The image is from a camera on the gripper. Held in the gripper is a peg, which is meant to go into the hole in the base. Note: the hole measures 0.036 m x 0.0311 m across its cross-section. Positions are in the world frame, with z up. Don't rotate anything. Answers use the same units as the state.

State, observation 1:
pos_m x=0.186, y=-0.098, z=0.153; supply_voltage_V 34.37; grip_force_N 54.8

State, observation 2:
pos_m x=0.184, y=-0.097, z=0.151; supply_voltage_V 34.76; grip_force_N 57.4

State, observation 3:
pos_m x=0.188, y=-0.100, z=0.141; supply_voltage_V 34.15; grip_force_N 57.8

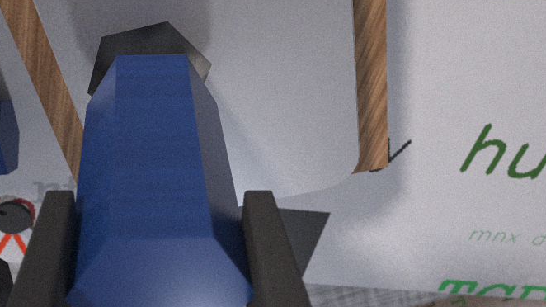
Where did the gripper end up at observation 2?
x=0.184, y=-0.097, z=0.151

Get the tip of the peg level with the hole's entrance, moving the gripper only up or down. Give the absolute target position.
x=0.188, y=-0.100, z=0.133
